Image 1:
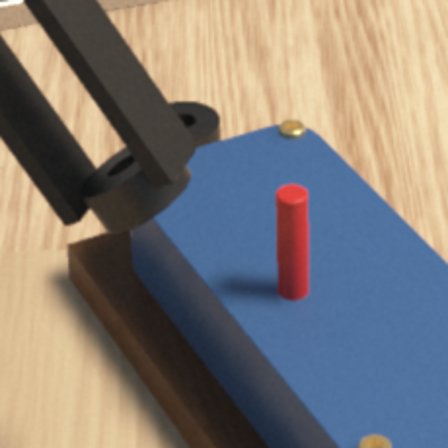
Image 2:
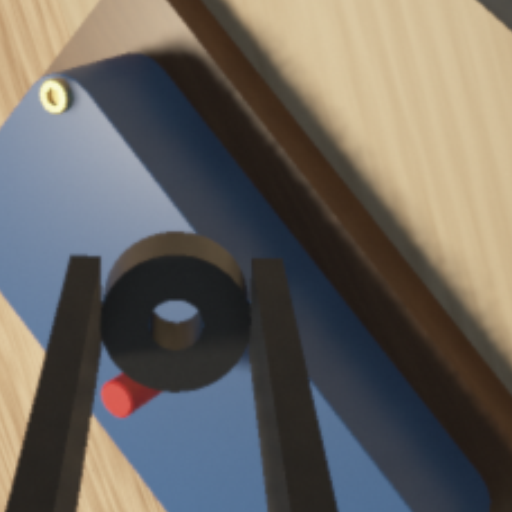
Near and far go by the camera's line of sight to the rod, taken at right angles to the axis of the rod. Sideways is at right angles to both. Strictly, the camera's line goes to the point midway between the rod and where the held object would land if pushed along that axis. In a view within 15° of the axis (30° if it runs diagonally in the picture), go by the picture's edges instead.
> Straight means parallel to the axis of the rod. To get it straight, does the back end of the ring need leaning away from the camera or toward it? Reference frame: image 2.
Away from the camera
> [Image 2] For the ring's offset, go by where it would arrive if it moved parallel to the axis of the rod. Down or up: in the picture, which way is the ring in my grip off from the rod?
up
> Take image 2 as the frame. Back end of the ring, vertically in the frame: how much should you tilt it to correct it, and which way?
20°, up
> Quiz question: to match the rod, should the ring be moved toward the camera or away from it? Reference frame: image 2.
Away from it
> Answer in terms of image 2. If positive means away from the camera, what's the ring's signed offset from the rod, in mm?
-33.5 mm
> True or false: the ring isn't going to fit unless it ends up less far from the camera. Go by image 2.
False
